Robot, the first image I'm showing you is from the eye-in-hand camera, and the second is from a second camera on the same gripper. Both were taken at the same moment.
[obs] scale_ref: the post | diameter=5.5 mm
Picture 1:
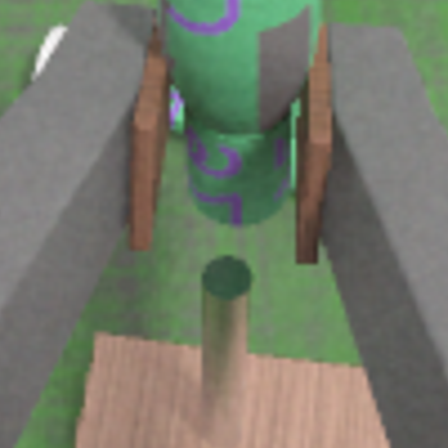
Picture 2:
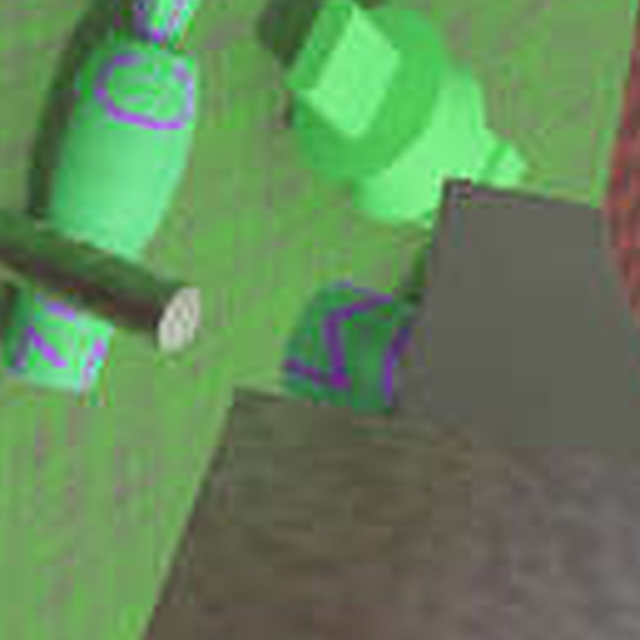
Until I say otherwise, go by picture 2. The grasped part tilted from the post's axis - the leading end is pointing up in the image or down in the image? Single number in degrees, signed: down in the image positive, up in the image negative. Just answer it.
2.9
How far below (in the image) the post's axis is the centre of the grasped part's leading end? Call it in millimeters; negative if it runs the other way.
-3
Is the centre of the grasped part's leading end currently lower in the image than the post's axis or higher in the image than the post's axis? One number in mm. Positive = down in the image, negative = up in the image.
-3
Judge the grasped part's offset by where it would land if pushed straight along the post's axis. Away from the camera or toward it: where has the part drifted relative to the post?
Away from it
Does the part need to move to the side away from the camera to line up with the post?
No
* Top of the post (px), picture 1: (227, 277)
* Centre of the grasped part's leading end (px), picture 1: (238, 185)
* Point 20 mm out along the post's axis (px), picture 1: (231, 180)
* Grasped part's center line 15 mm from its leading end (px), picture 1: (238, 98)
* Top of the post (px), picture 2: (181, 318)
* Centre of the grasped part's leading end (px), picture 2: (317, 340)
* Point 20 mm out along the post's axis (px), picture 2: (390, 409)
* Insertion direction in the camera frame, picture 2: [-0.89, -0.33, 0.30]
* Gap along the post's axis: 9 mm
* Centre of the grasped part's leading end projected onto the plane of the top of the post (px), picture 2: (228, 303)
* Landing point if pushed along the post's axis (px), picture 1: (236, 227)
